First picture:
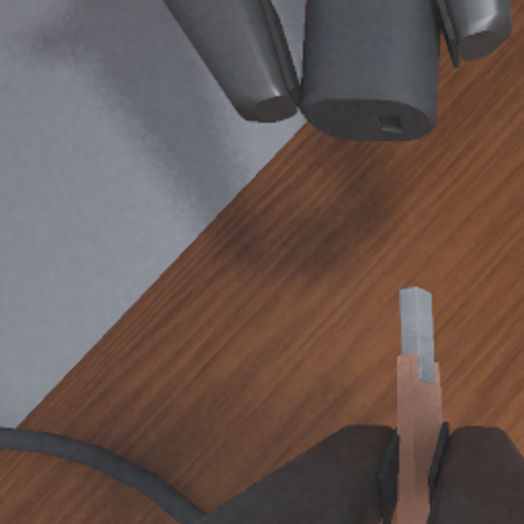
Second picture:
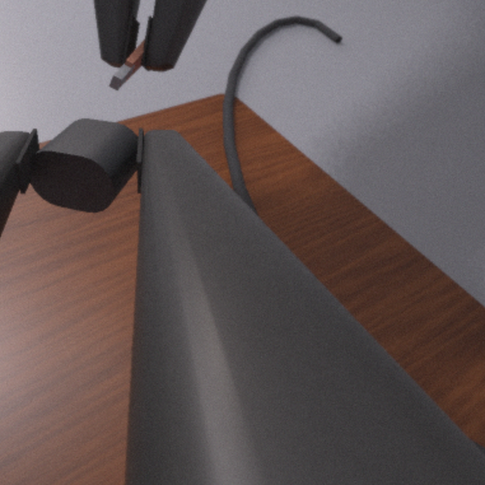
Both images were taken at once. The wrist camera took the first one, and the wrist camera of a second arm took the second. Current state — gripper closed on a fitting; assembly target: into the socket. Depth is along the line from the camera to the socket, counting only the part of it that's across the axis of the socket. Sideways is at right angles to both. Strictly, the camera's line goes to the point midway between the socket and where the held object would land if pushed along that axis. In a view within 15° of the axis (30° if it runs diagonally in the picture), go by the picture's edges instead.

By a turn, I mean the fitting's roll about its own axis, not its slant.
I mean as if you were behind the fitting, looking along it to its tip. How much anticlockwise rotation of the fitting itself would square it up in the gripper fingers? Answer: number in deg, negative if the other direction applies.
-25
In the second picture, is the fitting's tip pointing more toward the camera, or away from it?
toward
